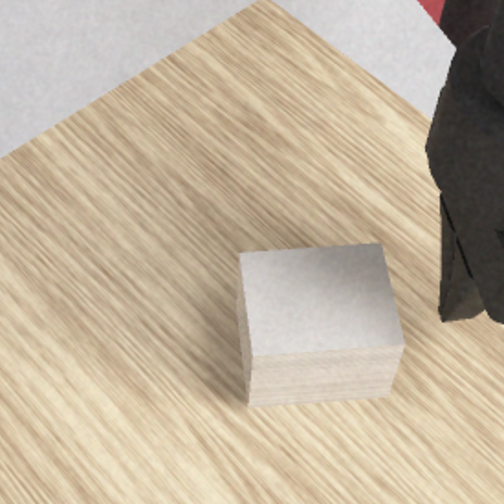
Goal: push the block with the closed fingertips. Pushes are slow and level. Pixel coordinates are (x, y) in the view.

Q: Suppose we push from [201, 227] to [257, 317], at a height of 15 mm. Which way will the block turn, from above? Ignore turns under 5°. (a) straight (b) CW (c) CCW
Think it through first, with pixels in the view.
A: In the view, it goes mostly down.
The center of mass is at [314, 326]. Projected to the push's height, it's at [312, 338].
The push's line passes left of the center of mass.
Pushing down, left of the center of mass, turns it counterclockwise.
Answer: c
